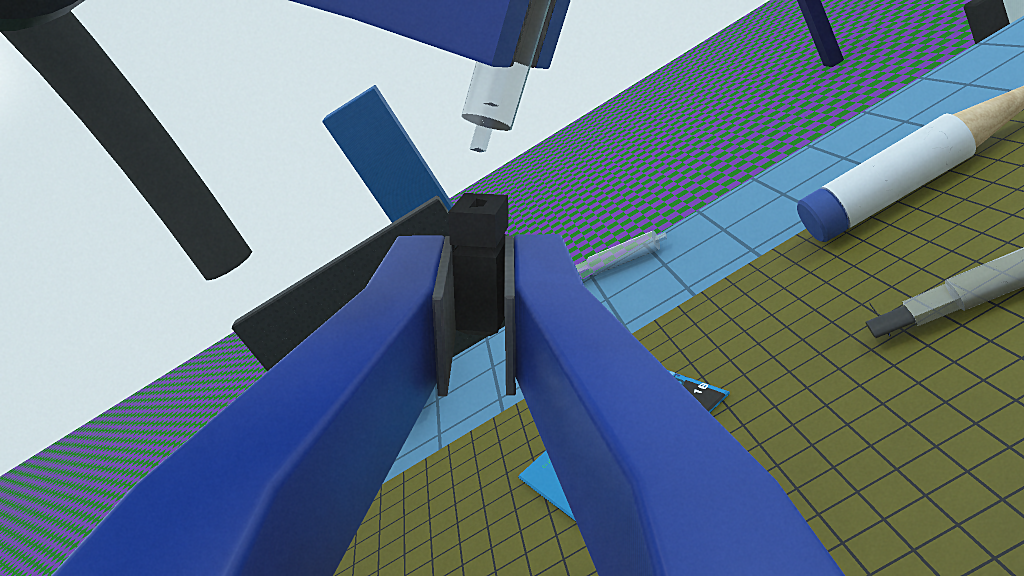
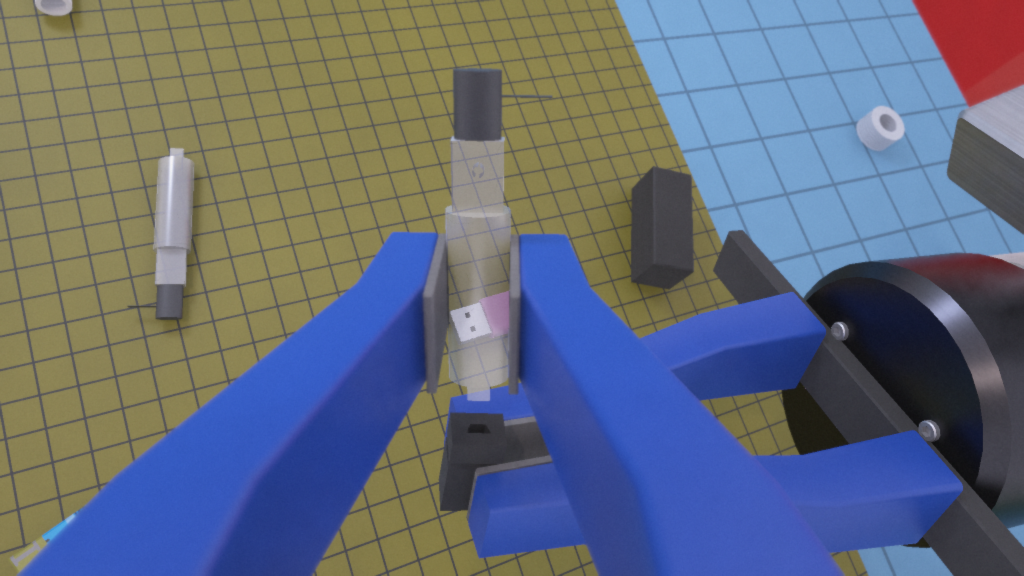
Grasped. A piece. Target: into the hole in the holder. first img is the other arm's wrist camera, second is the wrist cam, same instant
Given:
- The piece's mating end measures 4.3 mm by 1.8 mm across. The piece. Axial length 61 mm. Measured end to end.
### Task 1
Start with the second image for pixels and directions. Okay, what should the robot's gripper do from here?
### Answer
Swing the piece's tail end 10 degrees right and 15 degrees towards the camera, pivoting on its tip. Twist it 8 degrees counterclockwise, as seen from its tail end. Move the piece 1 mm right. Then slide it straight in.
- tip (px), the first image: (478, 150)
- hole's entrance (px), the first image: (479, 203)
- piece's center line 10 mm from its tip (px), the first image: (495, 92)
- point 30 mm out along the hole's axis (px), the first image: (473, 20)
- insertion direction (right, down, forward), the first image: [0.01, 0.91, 0.41]
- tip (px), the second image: (478, 398)
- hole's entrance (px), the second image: (478, 428)
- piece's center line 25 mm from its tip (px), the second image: (478, 277)
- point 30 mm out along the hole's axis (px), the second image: (502, 317)
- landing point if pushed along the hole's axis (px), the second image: (472, 428)
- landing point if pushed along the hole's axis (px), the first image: (480, 201)
